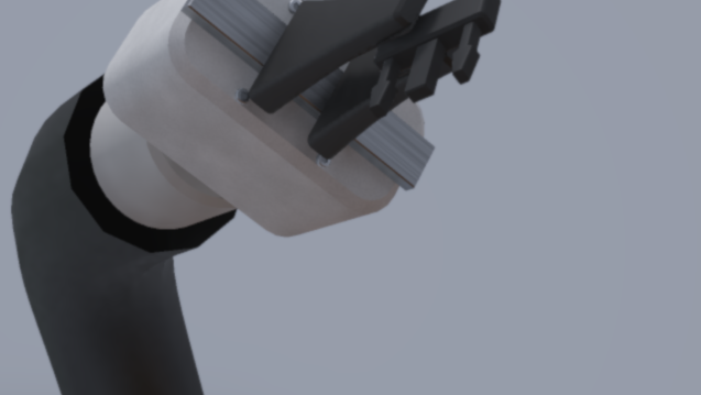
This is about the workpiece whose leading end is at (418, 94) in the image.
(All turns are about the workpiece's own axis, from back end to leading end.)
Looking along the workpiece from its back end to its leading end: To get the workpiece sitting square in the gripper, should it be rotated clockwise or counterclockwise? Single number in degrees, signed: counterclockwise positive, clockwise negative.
-13.4
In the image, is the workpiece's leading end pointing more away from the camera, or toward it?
toward
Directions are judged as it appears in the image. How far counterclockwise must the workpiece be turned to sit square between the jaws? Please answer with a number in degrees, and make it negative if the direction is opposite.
13.4
